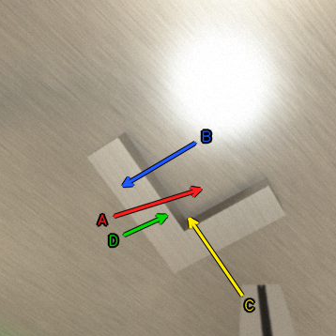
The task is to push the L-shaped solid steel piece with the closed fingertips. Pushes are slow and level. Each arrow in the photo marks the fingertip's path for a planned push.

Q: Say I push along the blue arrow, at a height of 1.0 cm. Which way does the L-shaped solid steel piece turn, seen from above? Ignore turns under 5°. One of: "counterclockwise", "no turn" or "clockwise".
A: counterclockwise
